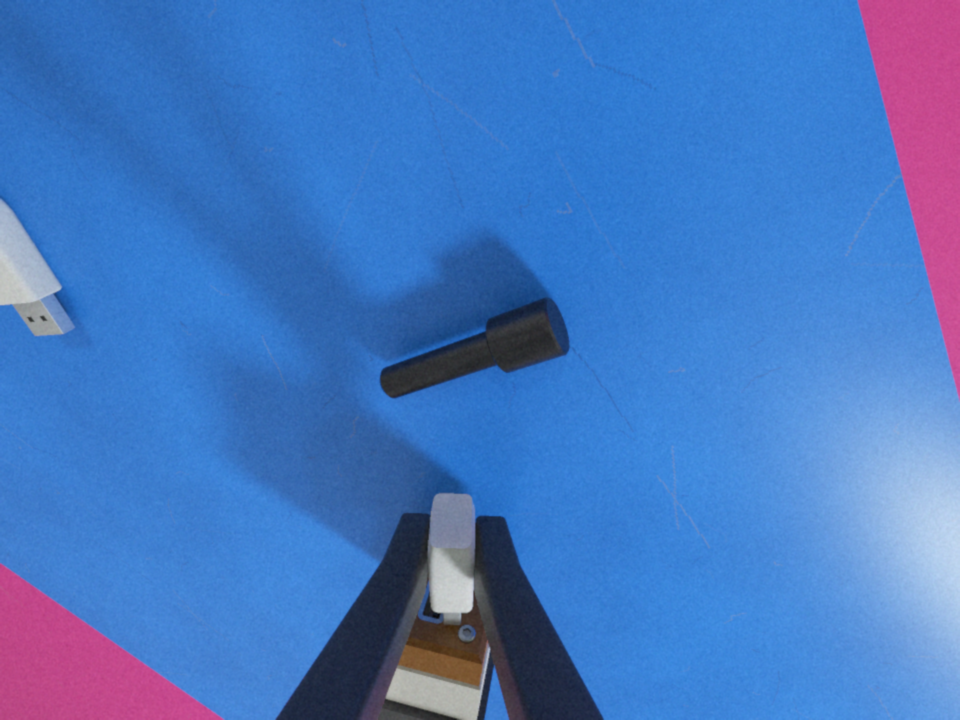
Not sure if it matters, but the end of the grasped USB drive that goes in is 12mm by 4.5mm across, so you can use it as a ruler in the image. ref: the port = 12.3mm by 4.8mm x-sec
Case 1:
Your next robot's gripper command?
Tilt the grasped USB drive's tail end 2 degrees to the right and 7 degrees away from the viewer, pivoting on its tip. Roll it 12 degrees clockwise, as seen from its tail end. Move the grasped USB drive 4.6 mm to the left and 2.8 mm away from the viewer. Then slide it straight in.
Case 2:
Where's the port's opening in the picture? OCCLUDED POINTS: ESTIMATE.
[436, 596]
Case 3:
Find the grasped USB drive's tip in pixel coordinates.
[453, 601]
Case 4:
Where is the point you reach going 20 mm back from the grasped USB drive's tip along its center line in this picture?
[452, 566]
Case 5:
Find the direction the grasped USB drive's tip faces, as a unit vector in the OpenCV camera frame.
[-0.03, 0.75, 0.66]
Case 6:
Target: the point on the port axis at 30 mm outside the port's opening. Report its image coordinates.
[438, 527]
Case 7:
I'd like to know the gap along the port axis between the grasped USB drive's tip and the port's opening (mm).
2.2
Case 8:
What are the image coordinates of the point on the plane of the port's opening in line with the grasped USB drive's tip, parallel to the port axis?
[452, 606]
